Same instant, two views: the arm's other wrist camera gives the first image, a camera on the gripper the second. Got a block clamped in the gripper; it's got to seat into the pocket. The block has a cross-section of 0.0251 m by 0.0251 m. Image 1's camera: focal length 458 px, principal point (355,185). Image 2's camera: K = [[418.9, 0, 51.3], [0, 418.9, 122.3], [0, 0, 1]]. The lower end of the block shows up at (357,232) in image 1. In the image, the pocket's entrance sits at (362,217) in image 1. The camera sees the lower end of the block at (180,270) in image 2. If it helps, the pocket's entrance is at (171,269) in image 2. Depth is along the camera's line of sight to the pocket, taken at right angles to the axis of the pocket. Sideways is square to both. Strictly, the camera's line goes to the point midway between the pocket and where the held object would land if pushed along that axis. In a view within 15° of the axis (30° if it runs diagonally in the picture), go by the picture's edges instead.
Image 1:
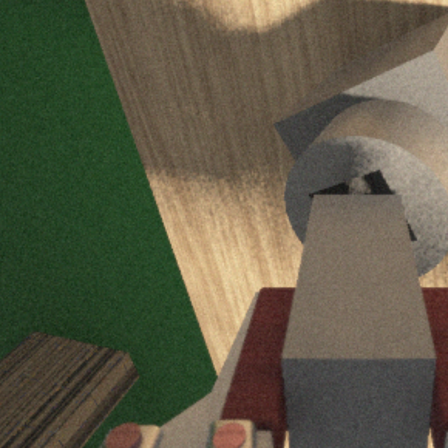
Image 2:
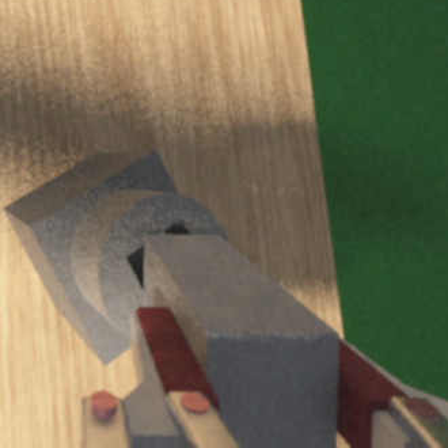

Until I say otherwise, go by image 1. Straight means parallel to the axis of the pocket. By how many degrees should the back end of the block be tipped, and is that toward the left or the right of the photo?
13°, toward the left.

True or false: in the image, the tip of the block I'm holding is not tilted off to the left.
False

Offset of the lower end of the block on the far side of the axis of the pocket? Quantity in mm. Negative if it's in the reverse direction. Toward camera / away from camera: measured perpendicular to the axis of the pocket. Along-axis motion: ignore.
0.9

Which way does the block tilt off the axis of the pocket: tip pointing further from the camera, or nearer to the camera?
Further

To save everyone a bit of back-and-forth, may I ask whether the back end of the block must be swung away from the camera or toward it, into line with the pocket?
Away

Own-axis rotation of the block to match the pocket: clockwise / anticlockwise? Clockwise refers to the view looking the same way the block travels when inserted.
Anticlockwise

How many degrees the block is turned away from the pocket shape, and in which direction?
28° clockwise

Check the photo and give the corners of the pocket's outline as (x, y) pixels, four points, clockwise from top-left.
(308,194), (379,169), (417,240), (347,258)

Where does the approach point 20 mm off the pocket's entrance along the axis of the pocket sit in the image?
(341,257)

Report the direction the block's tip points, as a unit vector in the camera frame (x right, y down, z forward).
[0.00, -0.40, 0.92]

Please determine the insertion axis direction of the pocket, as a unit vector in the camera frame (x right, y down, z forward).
[0.29, -0.50, 0.82]

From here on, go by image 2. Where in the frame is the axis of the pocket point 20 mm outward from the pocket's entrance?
(205,284)

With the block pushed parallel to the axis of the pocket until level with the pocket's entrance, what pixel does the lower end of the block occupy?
(170,266)

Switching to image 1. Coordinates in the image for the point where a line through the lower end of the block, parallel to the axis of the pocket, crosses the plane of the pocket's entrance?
(363,220)
